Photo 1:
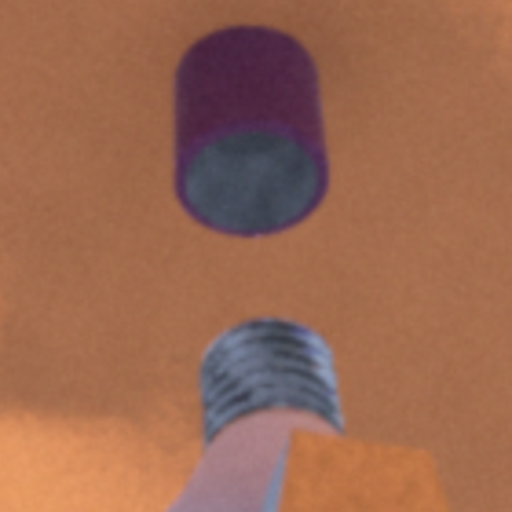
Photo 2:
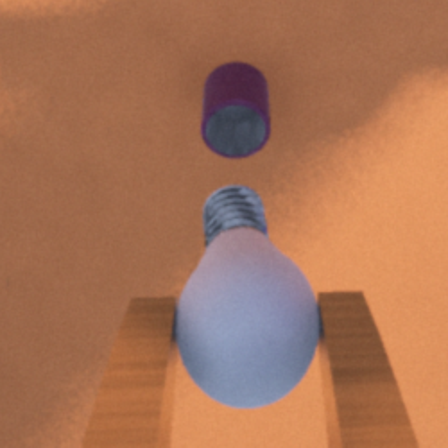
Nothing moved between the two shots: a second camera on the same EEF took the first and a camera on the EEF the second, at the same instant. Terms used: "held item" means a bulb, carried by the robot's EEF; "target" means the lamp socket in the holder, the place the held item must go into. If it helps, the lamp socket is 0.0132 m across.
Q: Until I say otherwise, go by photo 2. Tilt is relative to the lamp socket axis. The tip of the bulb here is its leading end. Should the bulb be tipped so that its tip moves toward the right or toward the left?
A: Its tip should move toward the right.
